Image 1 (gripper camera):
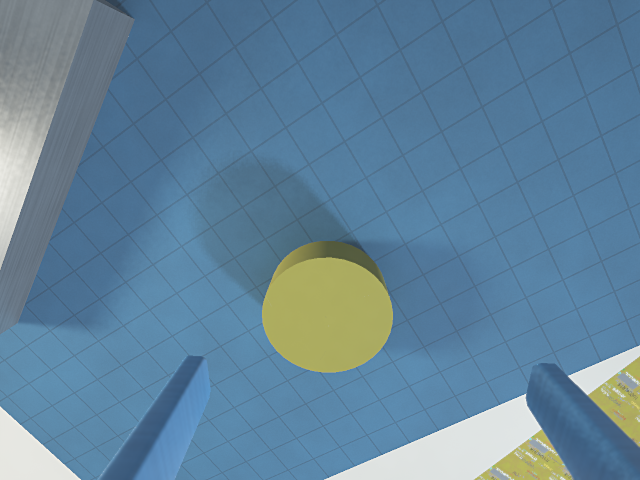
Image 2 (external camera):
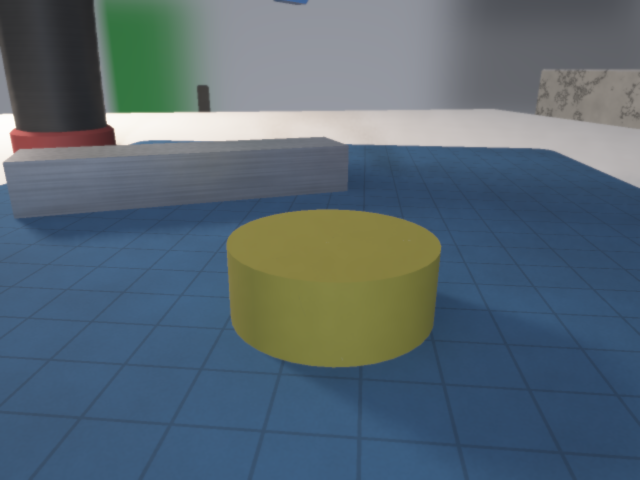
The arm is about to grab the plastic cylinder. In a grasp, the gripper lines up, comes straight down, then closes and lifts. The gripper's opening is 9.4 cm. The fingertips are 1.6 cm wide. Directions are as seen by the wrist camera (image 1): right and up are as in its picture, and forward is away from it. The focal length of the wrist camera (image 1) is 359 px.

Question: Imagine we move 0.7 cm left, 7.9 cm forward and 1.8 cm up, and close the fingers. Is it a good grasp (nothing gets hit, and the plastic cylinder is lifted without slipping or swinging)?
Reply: Yes.
